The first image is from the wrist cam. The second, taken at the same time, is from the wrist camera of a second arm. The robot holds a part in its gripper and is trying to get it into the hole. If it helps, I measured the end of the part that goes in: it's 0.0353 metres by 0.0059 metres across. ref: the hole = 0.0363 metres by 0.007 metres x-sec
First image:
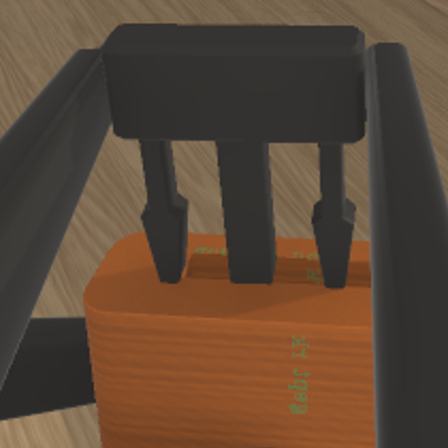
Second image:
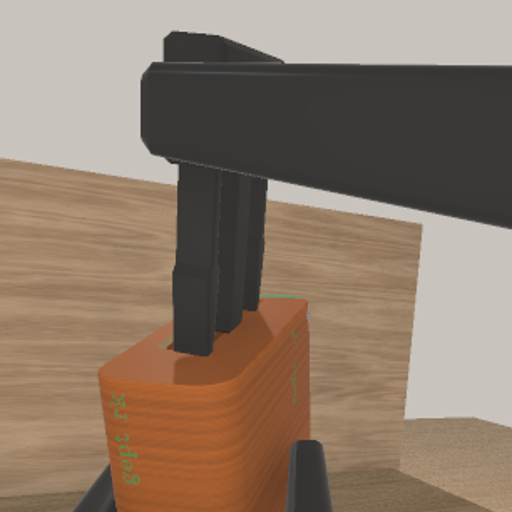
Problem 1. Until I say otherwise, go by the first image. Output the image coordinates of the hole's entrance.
(286, 270)
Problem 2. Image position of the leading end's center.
(254, 273)
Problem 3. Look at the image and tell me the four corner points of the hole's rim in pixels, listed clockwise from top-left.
(189, 252), (392, 263), (390, 288), (178, 277)
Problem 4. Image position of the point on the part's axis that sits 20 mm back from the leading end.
(245, 177)
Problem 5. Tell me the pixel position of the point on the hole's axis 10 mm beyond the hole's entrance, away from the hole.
(284, 219)
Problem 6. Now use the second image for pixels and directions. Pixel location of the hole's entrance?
(220, 321)
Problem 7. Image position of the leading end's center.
(220, 326)
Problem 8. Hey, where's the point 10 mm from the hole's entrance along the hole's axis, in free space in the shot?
(217, 269)
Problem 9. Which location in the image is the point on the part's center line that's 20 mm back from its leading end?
(226, 216)
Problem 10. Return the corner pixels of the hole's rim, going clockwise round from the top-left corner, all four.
(163, 349), (234, 298), (264, 299), (202, 351)
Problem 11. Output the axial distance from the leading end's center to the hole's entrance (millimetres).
0.5 mm
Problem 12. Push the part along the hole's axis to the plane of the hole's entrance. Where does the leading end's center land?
(220, 329)
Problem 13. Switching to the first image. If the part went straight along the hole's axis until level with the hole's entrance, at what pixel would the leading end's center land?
(254, 275)
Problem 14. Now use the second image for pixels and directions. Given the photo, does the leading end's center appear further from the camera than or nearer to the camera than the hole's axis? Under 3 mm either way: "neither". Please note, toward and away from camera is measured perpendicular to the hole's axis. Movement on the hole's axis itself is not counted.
Nearer
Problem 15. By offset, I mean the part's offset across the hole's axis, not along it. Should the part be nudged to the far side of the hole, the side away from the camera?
Yes
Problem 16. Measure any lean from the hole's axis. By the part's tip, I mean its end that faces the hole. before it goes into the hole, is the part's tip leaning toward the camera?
no
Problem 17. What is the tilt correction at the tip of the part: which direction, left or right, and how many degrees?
Right, 6°
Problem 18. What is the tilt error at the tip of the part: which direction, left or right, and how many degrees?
Left, 6°
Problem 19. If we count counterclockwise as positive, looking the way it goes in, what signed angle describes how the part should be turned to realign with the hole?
-2°
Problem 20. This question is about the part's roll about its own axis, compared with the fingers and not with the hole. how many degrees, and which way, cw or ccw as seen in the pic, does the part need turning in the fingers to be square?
4° ccw
